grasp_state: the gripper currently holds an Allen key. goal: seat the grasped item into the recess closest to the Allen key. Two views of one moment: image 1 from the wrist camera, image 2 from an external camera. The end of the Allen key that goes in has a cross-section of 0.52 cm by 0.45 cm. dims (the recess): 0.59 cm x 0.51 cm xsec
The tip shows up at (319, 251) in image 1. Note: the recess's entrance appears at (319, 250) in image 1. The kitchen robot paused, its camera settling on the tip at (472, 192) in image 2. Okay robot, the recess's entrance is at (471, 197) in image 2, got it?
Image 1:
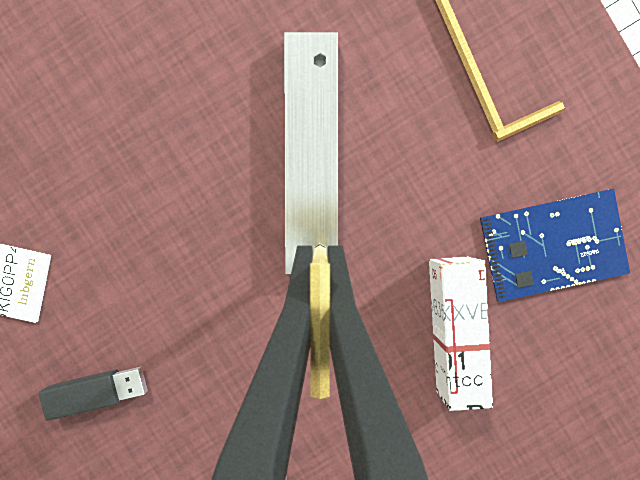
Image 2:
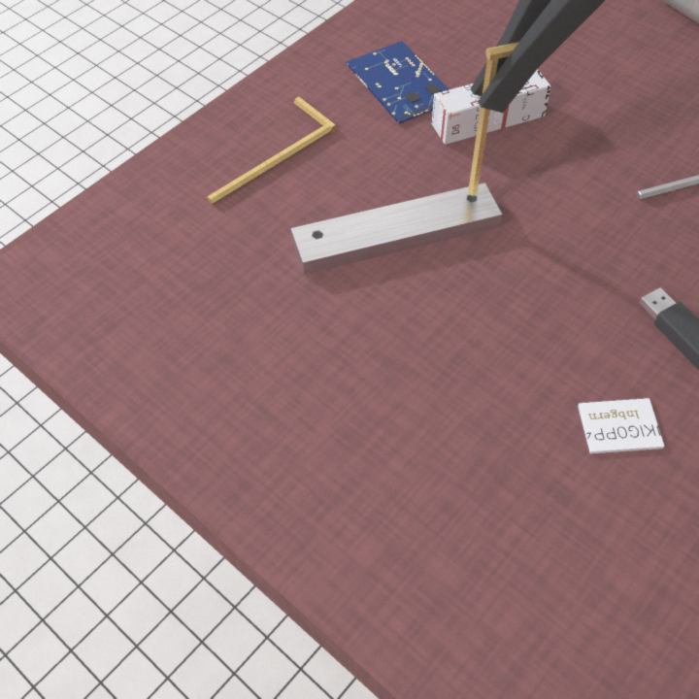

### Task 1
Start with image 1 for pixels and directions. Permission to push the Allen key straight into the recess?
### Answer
Yes. It's lined up and straight, so guide it straight in.

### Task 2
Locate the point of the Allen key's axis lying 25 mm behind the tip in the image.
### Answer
(319, 255)

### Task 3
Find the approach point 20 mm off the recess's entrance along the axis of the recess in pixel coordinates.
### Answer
(319, 253)

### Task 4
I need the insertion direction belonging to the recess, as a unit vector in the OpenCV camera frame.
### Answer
[0.00, -0.04, 1.00]

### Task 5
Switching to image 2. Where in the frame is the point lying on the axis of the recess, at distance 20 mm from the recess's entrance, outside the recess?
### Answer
(476, 169)

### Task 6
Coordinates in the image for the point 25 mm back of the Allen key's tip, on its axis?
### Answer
(478, 156)

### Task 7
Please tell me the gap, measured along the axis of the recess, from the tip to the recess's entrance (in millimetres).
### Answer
3.9

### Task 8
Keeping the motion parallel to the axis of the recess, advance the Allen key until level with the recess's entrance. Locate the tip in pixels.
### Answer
(471, 197)

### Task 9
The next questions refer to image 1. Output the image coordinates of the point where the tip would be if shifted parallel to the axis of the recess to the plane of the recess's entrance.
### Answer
(320, 250)

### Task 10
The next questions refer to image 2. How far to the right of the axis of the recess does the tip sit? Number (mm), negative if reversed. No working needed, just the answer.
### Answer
0.0
